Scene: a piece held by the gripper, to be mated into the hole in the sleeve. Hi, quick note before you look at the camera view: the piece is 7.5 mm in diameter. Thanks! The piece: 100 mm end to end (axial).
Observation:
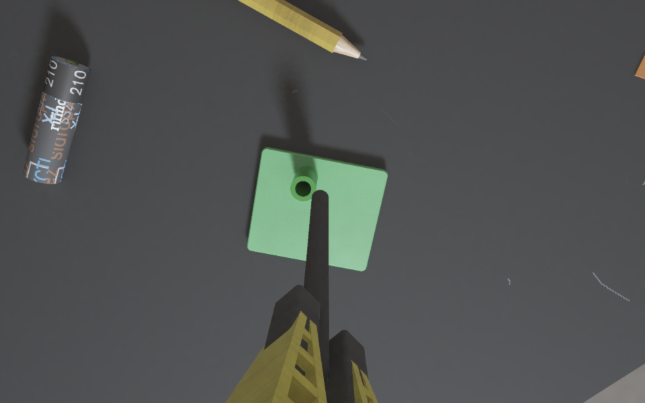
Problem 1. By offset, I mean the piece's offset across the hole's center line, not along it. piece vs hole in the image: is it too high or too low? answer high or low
high
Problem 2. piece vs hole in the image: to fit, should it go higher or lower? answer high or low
low
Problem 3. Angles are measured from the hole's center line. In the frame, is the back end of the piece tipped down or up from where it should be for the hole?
down
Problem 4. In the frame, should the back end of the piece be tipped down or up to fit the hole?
up
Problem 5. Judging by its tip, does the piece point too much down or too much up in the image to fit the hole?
up
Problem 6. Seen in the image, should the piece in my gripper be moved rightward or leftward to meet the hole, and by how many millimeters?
Leftward, 9 mm
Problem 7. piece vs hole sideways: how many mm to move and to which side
9 mm, left
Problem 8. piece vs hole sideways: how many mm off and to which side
9 mm, right
